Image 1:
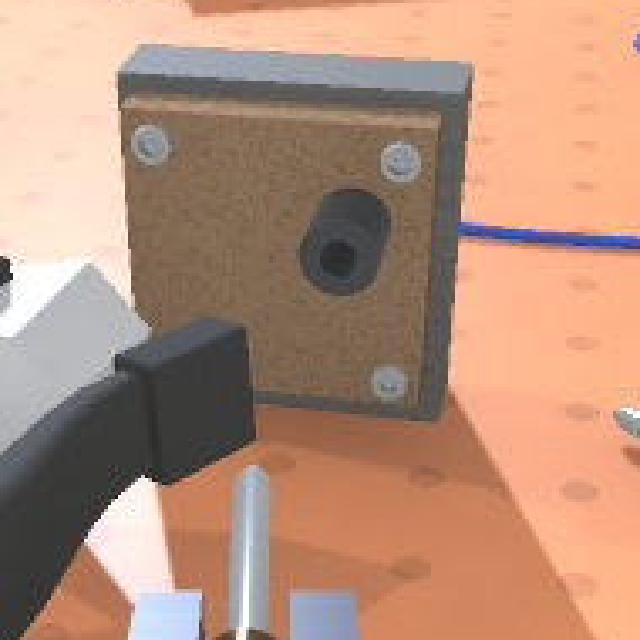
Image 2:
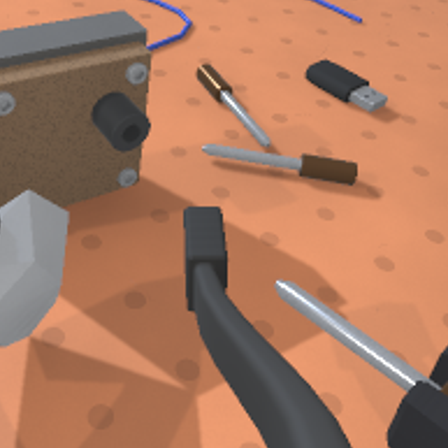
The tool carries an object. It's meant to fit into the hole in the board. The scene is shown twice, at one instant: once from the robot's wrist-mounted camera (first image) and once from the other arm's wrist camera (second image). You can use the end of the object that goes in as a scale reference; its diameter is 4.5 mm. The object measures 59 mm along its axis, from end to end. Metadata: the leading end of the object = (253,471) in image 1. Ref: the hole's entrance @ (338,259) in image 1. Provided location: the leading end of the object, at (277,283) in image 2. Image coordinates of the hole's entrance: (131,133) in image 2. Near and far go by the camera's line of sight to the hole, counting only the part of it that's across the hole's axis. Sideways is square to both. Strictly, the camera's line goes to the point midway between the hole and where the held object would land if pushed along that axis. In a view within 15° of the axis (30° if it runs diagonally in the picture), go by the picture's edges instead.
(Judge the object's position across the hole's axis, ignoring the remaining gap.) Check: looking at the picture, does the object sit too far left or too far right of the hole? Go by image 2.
Too far right
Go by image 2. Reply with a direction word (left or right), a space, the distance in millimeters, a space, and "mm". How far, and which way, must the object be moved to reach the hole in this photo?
left 1.6 mm
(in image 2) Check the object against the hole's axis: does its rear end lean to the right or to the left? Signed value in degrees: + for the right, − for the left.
11
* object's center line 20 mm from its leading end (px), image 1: (249,562)
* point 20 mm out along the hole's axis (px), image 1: (314,316)
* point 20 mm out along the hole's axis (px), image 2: (167,173)
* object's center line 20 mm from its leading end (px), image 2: (354,339)
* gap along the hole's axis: 65.0 mm
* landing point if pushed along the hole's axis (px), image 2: (134,128)
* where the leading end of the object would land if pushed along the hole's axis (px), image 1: (343,250)
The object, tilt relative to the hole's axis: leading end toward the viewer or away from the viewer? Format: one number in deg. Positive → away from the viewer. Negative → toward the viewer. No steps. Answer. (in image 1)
7
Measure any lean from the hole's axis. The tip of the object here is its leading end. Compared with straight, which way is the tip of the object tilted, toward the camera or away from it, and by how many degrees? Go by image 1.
Away from the camera, 7°
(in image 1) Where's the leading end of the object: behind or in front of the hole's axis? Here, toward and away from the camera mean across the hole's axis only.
in front
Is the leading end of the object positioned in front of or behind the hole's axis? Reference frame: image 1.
in front
